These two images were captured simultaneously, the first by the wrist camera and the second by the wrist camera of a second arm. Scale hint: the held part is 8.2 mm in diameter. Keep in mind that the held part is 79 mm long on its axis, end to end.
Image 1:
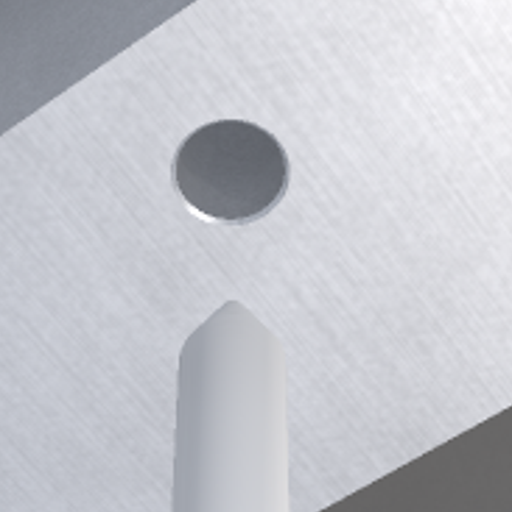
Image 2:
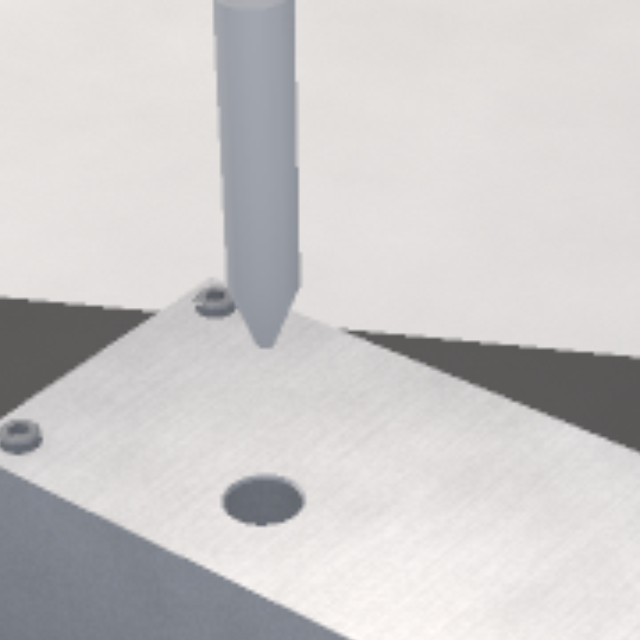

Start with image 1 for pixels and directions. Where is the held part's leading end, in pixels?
(233, 311)

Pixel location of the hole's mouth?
(230, 173)

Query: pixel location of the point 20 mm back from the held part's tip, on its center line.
(231, 458)

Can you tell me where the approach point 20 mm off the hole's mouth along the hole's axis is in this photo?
(228, 295)

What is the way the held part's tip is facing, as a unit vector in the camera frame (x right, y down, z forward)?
[0.03, -0.65, 0.76]

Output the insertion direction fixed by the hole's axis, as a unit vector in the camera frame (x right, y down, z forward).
[0.03, -0.65, 0.76]

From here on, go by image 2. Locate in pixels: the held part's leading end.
(265, 344)

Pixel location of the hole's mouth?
(263, 499)

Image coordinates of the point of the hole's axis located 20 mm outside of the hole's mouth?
(258, 354)

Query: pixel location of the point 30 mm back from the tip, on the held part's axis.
(256, 85)

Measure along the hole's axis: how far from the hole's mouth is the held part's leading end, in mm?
20.8 mm

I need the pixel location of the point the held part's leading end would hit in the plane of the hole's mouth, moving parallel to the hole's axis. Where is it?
(270, 496)

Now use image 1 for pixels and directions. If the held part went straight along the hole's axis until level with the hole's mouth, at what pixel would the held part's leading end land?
(234, 183)

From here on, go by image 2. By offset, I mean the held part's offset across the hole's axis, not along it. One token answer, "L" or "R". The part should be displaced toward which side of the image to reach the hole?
L

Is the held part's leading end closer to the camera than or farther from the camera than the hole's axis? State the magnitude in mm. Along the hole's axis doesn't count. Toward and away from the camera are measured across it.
Farther, 0.6 mm

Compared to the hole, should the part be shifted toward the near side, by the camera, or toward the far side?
Toward the near side, 0.6 mm.

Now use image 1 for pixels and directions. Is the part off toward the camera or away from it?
away

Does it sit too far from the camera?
Yes.

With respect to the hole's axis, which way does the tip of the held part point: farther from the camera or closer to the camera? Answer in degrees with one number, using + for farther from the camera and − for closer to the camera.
0.0
